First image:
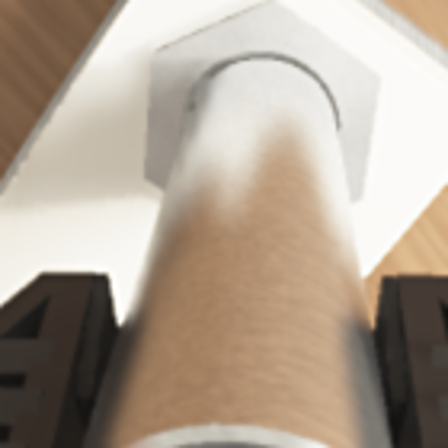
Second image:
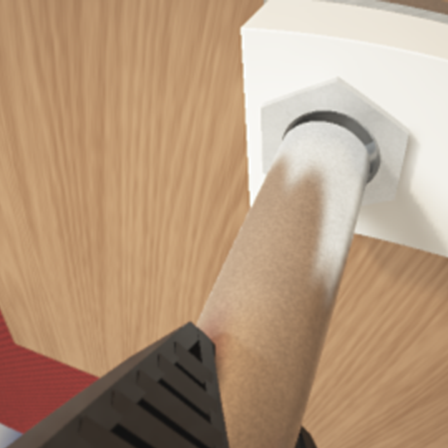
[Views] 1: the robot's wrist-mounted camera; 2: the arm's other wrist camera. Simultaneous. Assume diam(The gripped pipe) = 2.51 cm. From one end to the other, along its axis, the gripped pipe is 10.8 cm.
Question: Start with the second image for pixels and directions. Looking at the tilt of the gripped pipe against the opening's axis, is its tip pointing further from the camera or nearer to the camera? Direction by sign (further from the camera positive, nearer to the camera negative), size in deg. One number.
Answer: 0

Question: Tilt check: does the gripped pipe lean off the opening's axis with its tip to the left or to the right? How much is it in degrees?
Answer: 0°
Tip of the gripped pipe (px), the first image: (262, 129)
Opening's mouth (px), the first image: (260, 128)
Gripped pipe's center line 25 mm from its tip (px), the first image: (258, 177)
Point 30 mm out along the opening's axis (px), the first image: (256, 186)
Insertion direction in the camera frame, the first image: [0.02, -0.47, 0.88]
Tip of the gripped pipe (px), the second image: (324, 160)
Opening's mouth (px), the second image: (330, 153)
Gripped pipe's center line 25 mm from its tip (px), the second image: (304, 217)
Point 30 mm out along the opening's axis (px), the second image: (306, 220)
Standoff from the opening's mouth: 3.7 mm
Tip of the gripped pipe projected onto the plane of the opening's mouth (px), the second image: (327, 153)
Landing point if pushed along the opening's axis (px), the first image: (262, 123)
